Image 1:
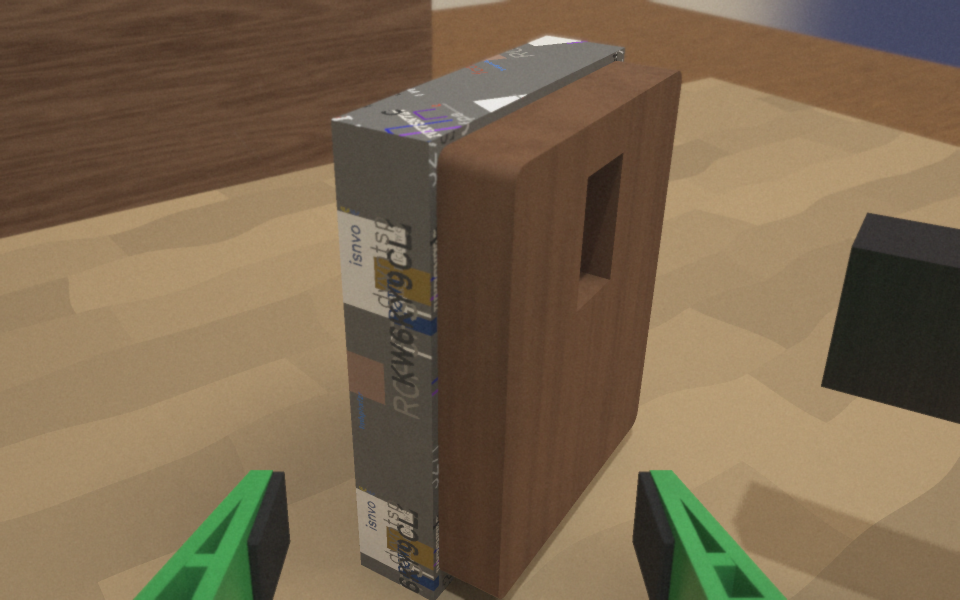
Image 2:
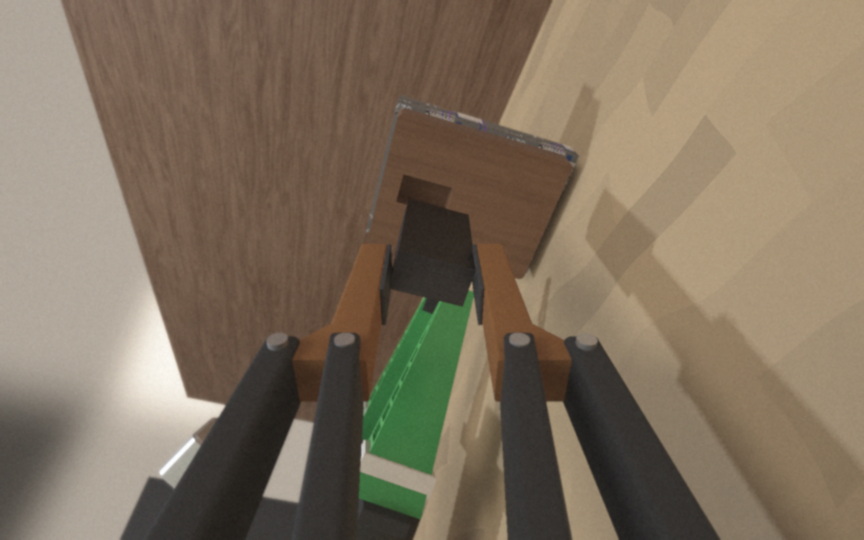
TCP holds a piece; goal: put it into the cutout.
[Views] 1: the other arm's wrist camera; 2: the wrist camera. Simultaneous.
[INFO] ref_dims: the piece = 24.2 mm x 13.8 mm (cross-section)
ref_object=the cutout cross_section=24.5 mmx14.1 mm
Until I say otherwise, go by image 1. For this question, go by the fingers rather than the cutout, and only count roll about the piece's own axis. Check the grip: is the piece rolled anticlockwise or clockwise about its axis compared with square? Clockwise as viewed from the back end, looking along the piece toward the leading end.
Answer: Clockwise
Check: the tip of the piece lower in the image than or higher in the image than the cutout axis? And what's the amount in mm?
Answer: 1 mm lower
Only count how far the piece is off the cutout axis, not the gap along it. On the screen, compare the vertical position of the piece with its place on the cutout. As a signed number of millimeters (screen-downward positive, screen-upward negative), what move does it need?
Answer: -1 mm
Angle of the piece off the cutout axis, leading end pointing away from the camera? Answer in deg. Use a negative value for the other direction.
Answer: -1
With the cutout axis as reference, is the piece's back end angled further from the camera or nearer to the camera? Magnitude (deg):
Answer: 1° further
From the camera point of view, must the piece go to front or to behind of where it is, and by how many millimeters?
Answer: To front, 5 mm
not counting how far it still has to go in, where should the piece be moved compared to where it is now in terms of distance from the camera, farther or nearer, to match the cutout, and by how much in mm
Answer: nearer, 5 mm
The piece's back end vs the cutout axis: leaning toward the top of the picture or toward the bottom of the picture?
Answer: Up
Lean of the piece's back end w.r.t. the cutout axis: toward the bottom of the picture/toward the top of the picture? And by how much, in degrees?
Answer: 2° up
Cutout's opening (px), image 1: (599, 232)
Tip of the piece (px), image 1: (843, 300)
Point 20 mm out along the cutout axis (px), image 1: (714, 262)
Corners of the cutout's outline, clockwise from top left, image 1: (587, 177), (623, 152), (610, 279), (576, 312)
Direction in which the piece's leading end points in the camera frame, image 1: [-0.87, -0.24, 0.44]
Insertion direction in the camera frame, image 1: [-0.85, -0.27, 0.45]
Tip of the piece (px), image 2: (434, 222)
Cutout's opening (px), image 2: (424, 195)
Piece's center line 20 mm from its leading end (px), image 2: (433, 243)
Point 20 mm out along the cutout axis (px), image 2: (424, 211)
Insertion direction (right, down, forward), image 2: [0.00, -0.49, 0.87]
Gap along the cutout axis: 40 mm
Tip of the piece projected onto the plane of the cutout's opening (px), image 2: (433, 188)
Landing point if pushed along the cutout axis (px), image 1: (609, 239)
